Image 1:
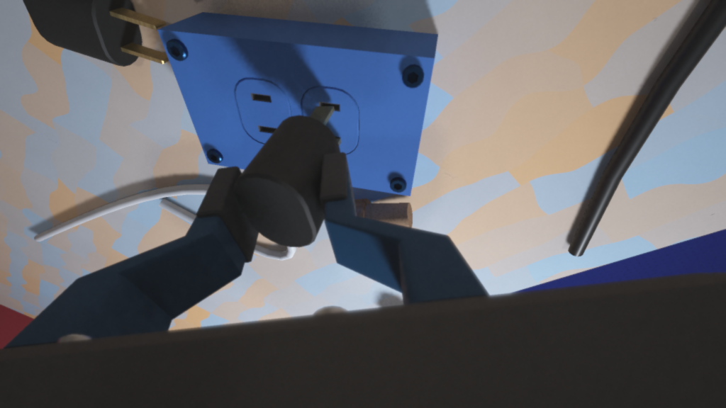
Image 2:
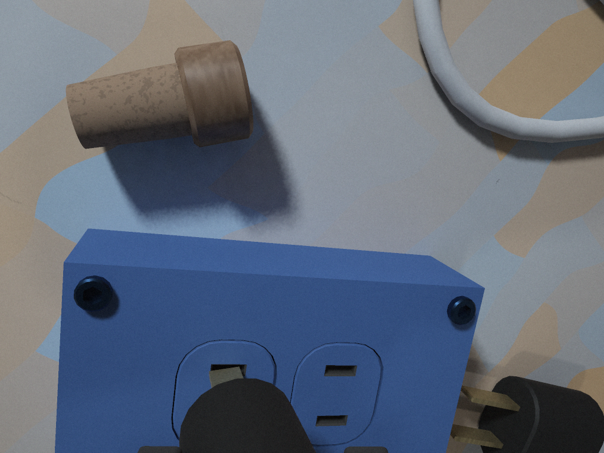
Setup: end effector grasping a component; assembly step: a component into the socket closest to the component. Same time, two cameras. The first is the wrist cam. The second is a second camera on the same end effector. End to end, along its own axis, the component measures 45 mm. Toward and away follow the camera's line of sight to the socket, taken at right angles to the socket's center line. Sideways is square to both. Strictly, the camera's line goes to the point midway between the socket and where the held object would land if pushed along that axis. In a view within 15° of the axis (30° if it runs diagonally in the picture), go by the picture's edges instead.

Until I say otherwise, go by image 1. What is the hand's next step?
Swing the component's back end 4.5 deg closer to the camera, pivoting on its leading end. Roll it 8.7 deg clockwise, as seen from its back end. Then guide it straight in.
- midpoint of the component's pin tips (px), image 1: (329, 124)
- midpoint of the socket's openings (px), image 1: (330, 123)
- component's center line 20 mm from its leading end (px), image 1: (309, 158)
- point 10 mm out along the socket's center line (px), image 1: (321, 137)
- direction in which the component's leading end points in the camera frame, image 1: [0.24, -0.71, 0.66]
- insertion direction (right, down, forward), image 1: [0.21, -0.67, 0.71]
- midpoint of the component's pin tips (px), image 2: (225, 399)
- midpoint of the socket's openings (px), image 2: (225, 397)
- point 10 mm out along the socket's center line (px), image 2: (229, 426)
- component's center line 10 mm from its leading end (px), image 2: (232, 425)
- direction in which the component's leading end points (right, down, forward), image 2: [-0.29, -0.17, 0.94]
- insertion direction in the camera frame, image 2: [-0.25, -0.24, 0.94]
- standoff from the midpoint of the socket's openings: 1 mm
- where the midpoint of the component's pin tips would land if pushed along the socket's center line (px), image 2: (225, 397)
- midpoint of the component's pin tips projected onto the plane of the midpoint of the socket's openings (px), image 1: (330, 123)
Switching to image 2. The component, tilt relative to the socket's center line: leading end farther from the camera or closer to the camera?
farther
